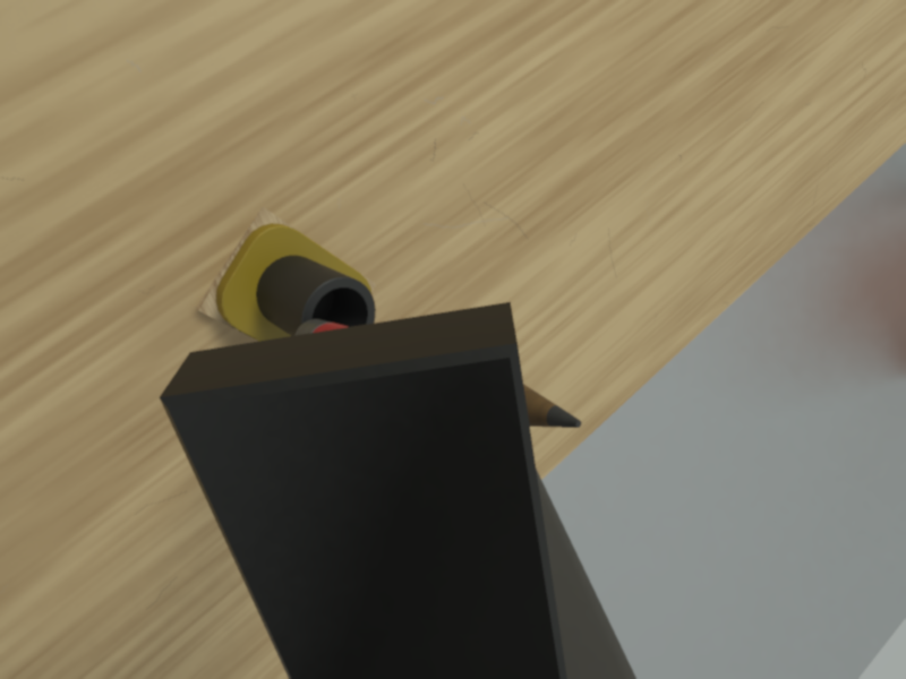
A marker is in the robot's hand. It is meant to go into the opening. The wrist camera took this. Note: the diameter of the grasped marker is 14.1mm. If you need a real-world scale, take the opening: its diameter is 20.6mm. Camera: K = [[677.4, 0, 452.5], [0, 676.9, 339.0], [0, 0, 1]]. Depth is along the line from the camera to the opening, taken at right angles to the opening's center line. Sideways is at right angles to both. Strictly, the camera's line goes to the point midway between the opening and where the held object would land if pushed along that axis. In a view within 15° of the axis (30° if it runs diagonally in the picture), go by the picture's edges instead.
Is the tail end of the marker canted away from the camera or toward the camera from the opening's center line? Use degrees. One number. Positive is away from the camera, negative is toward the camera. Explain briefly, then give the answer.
If it were straight, the marker would be seen about 32° from end-on
It's seen about 26° from end-on
Its tail end leans 32 - 26 = 6° toward the camera, so its leading end points away from the camera
Answer: -6
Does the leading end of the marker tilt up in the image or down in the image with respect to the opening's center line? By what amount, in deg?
7° down
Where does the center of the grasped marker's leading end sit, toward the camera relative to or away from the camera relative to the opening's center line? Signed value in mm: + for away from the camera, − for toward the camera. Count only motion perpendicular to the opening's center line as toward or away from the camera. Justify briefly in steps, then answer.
Leading end at [313, 341], opening at [340, 318]
Gap along the axis ≈ 4.3 mm
Pushed straight in, it lands at [307, 337]
Its miss has a component of 18.6 px toward the camera
Scale that way ≈ 2.67 px/mm
Offset = 18.6 / 2.67 = 7.0 mm
Answer: -7.0
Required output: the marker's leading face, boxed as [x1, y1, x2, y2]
[295, 322, 330, 360]
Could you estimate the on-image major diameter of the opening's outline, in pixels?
63
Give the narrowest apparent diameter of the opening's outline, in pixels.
53
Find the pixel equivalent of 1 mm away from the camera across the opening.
2.6
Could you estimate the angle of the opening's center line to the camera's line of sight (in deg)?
33
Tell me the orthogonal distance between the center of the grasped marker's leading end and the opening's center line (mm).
12.8
